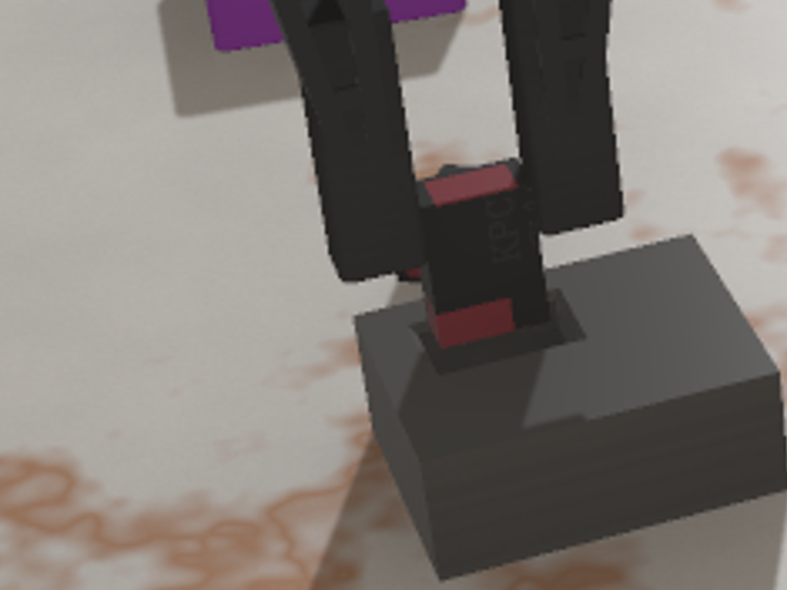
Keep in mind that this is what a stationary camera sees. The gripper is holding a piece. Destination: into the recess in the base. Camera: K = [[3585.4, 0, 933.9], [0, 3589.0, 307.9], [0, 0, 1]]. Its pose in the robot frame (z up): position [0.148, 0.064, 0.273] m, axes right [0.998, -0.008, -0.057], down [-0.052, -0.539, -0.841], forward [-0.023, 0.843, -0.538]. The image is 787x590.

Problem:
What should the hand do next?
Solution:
It's lined up and straight, so guide it straight in.

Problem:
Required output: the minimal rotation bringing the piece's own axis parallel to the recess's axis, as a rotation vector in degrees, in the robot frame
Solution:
[0, 0, 0]

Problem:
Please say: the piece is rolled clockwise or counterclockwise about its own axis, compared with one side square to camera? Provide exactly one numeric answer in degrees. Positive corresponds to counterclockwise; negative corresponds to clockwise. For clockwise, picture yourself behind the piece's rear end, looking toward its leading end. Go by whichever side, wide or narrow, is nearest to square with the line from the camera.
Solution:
+10

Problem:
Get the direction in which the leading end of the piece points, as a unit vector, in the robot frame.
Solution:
[0.00, 0.00, -1.00]

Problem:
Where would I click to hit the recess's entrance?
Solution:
(496, 331)

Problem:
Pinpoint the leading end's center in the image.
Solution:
(489, 322)

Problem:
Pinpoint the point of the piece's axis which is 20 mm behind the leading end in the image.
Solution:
(469, 185)

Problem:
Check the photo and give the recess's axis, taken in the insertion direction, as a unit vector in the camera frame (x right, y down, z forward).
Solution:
[0.06, 0.84, 0.54]

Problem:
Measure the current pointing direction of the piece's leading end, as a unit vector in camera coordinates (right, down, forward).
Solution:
[0.06, 0.84, 0.54]

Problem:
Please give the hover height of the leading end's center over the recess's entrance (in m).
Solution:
0.001 m

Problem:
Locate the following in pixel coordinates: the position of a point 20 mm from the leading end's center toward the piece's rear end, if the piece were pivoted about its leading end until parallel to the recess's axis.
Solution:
(469, 185)

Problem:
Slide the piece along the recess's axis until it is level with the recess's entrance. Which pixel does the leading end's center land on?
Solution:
(490, 329)
